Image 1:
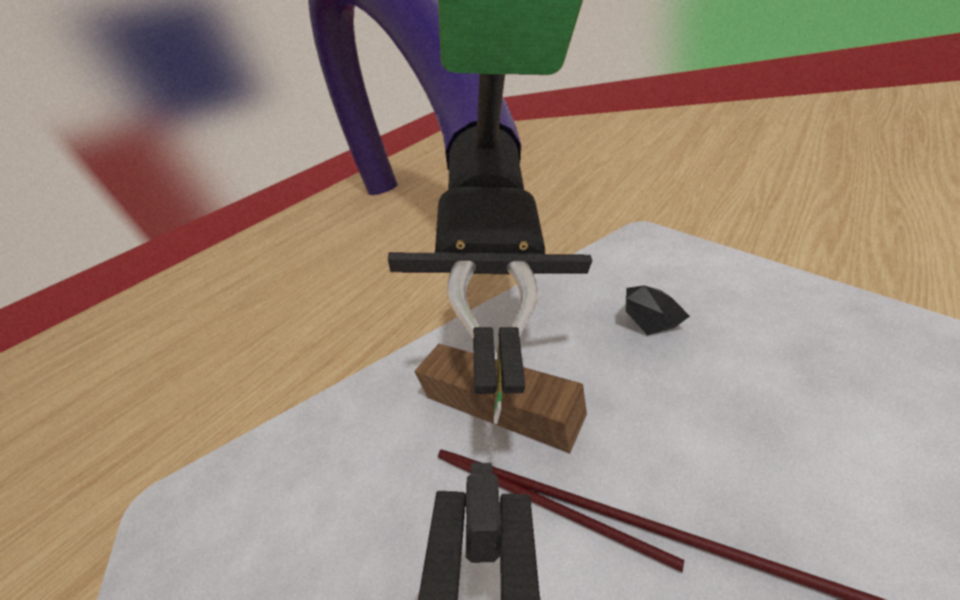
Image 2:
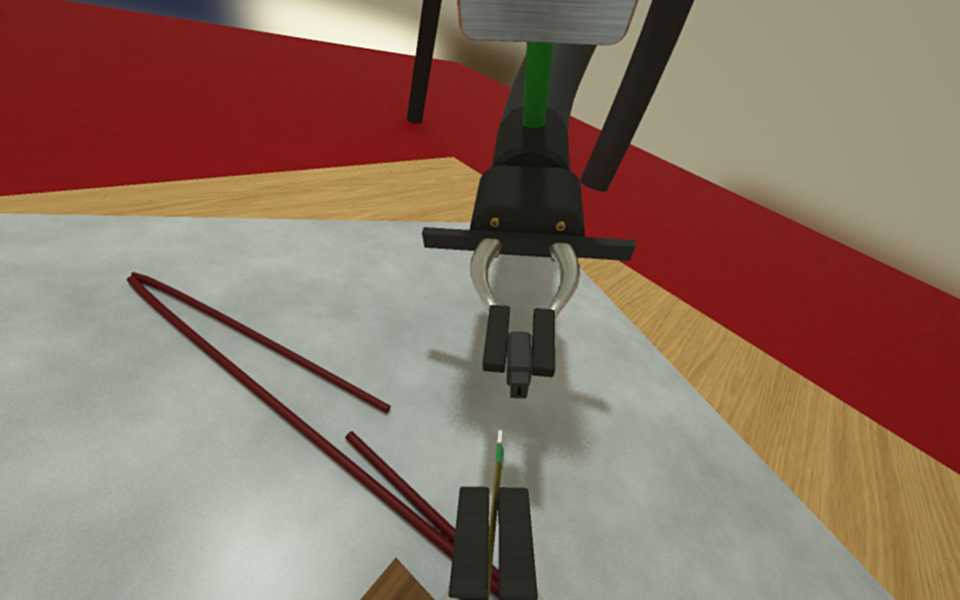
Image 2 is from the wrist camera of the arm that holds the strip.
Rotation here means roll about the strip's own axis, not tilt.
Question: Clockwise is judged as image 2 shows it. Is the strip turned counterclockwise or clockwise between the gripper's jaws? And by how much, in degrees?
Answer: counterclockwise, 9.7 deg
